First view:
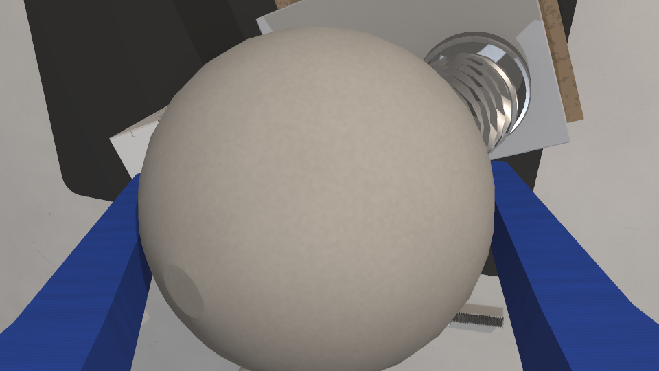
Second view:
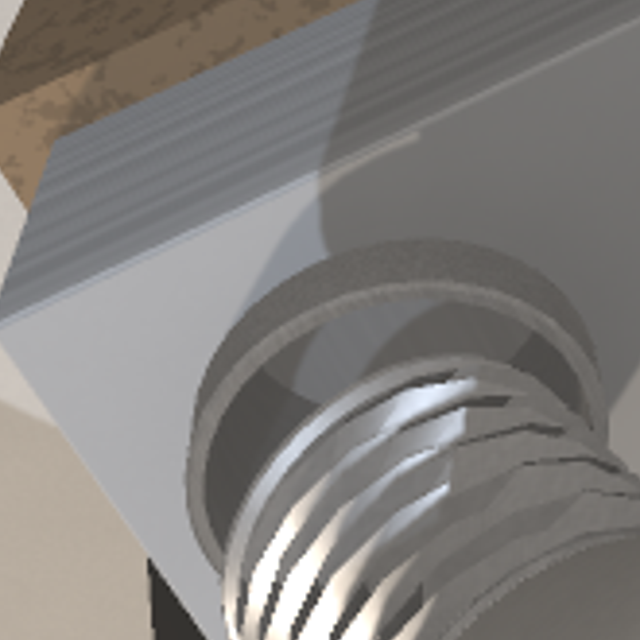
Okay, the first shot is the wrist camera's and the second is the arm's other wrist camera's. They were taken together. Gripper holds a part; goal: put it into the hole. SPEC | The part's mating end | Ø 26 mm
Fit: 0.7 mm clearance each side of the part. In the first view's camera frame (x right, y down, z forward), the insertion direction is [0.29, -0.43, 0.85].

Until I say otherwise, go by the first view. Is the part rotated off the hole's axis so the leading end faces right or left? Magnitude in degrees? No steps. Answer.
21 degrees right
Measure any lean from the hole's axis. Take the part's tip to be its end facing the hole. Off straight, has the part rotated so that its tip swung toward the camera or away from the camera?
Toward the camera
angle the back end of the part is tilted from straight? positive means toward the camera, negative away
-5°
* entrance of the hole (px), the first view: (469, 95)
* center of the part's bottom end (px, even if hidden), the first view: (469, 102)
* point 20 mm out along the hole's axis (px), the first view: (463, 121)
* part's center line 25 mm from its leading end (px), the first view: (419, 135)
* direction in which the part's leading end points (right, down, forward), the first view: [0.61, -0.39, 0.68]
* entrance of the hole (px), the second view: (404, 465)
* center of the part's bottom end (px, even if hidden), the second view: (401, 519)
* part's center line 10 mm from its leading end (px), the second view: (460, 597)
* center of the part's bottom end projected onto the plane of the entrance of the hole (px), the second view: (399, 466)
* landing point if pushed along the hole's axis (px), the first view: (471, 95)
